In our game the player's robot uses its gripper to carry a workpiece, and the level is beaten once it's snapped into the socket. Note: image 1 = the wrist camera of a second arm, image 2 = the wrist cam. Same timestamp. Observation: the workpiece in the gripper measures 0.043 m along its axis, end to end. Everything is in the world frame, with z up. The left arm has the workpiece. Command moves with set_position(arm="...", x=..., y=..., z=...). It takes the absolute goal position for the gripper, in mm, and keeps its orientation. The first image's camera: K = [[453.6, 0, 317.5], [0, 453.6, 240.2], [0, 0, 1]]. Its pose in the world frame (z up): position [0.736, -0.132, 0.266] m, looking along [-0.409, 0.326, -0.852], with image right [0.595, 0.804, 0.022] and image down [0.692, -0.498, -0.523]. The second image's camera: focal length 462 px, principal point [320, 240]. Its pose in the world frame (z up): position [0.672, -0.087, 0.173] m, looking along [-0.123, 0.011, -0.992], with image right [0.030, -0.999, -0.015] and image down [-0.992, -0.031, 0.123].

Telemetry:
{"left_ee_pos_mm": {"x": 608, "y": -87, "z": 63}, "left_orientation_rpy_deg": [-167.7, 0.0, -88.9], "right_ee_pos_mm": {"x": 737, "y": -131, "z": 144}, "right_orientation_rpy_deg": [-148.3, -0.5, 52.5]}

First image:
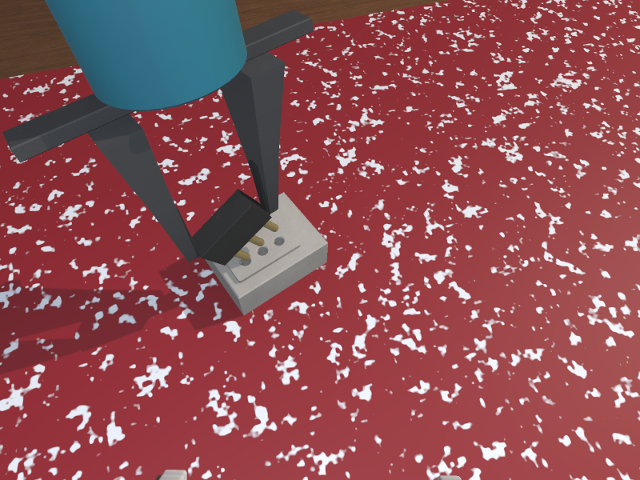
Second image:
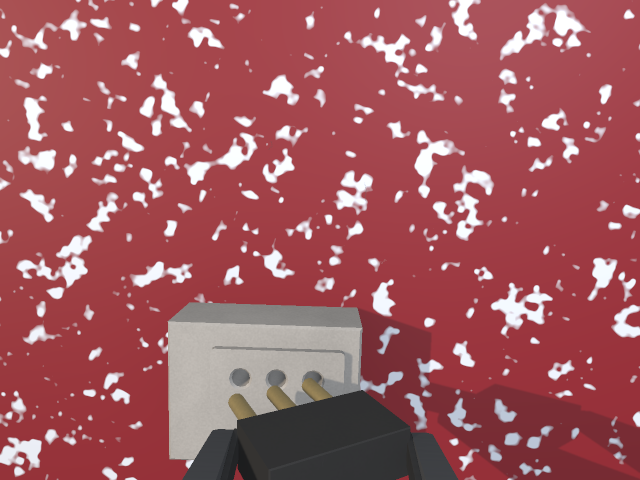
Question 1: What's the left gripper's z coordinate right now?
63
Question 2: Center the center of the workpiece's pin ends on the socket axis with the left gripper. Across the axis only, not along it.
set_position(arm="left", x=608, y=-87, z=63)
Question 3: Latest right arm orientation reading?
[-148.3, -0.5, 52.5]
